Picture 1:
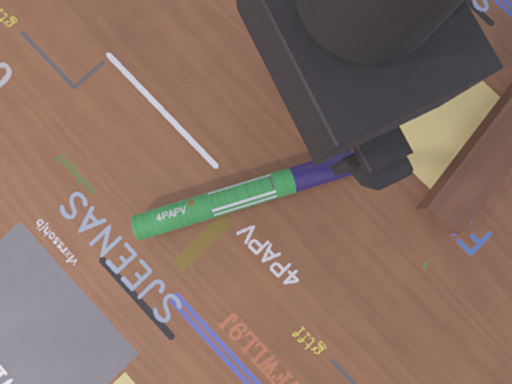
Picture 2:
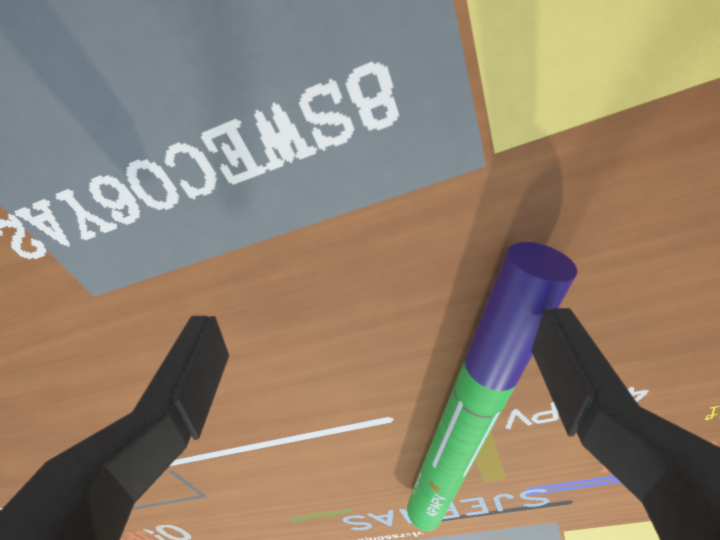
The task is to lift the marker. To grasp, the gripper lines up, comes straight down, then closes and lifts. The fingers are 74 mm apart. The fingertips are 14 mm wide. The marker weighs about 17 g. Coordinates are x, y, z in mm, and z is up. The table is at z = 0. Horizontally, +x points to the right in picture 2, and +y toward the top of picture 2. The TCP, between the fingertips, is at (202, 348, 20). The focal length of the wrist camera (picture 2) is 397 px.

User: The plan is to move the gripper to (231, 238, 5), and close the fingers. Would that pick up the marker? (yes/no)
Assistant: yes

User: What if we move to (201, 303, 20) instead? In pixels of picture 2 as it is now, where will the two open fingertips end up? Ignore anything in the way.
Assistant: (250, 438) and (493, 436)

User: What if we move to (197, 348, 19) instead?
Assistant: (206, 330) and (514, 324)

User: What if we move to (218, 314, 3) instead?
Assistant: (311, 370) and (541, 367)

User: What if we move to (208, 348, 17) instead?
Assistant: (252, 327) and (560, 321)
